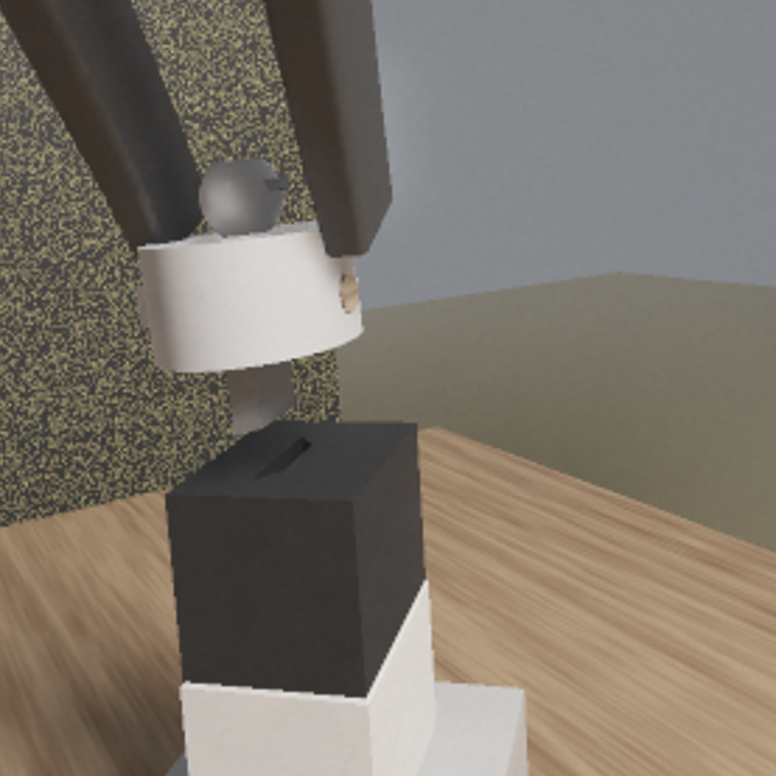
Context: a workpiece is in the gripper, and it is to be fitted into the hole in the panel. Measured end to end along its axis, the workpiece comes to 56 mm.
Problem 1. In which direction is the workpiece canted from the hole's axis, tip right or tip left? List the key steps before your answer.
Tip at (271, 417)
50 mm back along its center line: (242, 190)
If it were straight, that would be at (253, 189)
The difference has a component of 11.7 px left
At about 4.74 px/mm, that's 11.7 / 4.74 = 2.5 mm
Its rear end leans asin(2.5 / 50) = 3° that way, so its tip points right
=> Right
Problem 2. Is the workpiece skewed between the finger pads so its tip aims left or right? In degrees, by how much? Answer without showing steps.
Right, 3°
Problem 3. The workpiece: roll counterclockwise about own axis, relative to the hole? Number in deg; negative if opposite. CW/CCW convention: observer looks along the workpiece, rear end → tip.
-3
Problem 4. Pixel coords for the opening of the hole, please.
(288, 457)
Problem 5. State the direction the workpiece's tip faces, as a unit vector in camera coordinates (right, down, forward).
[0.11, 0.98, 0.14]
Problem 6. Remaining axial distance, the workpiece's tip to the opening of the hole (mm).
11.5 mm
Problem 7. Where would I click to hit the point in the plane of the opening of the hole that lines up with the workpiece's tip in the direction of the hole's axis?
(275, 467)
